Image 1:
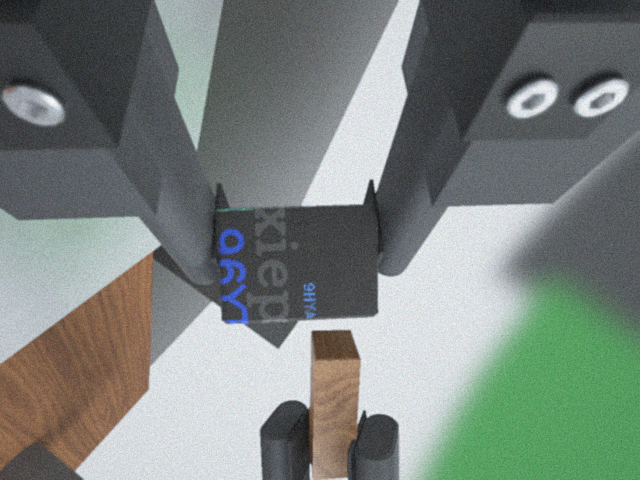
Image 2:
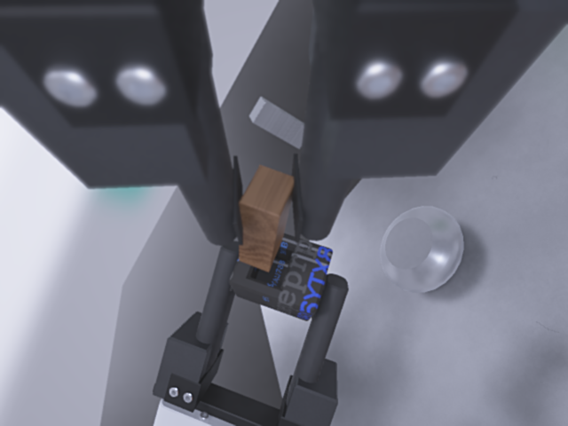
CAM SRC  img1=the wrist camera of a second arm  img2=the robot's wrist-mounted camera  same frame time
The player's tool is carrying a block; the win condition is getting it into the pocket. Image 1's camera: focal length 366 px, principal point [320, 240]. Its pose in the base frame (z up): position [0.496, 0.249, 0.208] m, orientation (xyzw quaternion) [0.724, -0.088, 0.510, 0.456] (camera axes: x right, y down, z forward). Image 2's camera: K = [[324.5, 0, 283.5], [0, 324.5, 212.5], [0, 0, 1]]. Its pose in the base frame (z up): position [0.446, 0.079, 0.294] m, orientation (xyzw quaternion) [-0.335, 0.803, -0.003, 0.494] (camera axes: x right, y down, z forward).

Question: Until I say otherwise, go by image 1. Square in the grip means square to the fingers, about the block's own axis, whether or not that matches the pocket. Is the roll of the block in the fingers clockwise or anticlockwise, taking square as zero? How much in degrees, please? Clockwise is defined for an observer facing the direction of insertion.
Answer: 23° clockwise
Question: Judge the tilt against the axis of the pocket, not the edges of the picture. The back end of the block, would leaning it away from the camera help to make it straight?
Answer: No
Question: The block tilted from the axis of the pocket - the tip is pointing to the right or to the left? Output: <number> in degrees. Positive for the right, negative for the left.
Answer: 3
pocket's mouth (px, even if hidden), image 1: [317, 304]
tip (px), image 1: [334, 342]
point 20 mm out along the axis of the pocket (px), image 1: [319, 366]
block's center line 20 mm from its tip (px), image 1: [332, 396]
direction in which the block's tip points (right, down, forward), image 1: [0.02, -0.96, -0.26]
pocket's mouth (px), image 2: [271, 263]
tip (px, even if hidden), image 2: [261, 249]
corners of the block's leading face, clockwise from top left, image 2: [255, 230], [281, 239], [268, 271], [240, 260]
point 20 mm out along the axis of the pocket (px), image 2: [271, 249]
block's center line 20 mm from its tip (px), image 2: [264, 227]
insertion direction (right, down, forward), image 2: [-0.03, 0.42, 0.91]
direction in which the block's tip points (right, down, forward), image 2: [-0.12, 0.54, 0.83]
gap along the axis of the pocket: 12.9 mm
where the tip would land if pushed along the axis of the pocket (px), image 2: [262, 258]
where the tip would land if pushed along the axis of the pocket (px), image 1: [333, 303]
